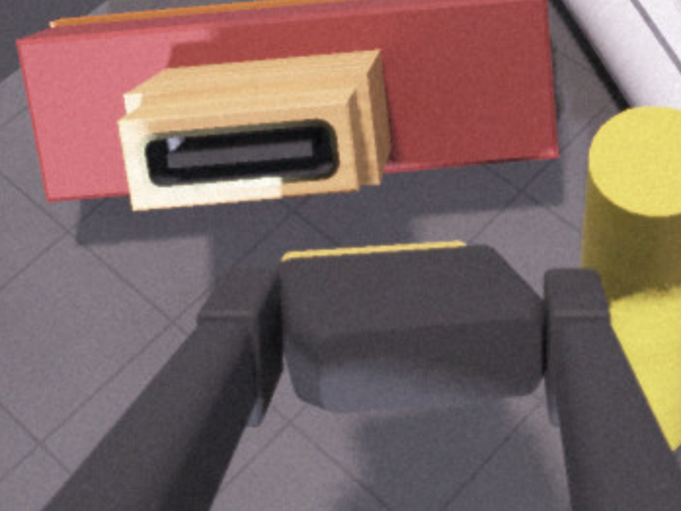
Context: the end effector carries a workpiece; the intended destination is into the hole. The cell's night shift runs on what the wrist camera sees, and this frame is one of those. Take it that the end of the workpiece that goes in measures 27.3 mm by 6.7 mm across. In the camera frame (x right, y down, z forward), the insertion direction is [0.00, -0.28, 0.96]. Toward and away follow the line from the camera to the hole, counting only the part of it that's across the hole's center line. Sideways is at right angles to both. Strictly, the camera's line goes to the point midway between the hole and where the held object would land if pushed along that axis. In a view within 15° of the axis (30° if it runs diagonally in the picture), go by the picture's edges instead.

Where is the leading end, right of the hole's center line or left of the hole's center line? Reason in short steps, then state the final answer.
Leading end at x=376, y=268, hole at x=238, y=156
Gap along the axis ≈ 9.6 mm
Pushed straight in, it lands at x=381, y=249
Its miss has a component of 168.9 px right
Scale that way ≈ 6.65 px/mm
Offset = 168.9 / 6.65 = 25.4 mm
Final answer: right
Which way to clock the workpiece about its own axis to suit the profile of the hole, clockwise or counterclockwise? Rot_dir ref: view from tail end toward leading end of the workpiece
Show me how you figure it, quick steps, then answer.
Across its leading end, its midline runs from x=281, y=274 to x=467, y=261
Matched to the hole, that would run from x=282, y=282 to x=466, y=253
So it's rolled about 5° clockwise
Final answer: counterclockwise
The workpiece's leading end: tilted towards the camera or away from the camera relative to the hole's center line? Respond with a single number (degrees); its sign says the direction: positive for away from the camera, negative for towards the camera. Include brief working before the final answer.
Leading end at x=376, y=268
30 mm back along its center line: x=414, y=334
If it were straight, that would be at x=356, y=342
The difference has a component of 30.3 px towards the camera
At about 7.66 px/mm, that's 30.3 / 7.66 = 4.0 mm
Its tail end leans asin(4.0 / 30) = 8° that way, so its leading end points away from the camera
Final answer: +8
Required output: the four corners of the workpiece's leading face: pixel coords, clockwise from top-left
x=280, y=252, x=467, y=240, x=467, y=283, x=282, y=297
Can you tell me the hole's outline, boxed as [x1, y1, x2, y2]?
[144, 126, 332, 186]
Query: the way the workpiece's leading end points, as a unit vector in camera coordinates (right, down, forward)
[-0.24, -0.25, 0.94]
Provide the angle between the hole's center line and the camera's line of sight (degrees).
17
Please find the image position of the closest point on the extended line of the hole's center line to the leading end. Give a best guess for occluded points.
x=226, y=171
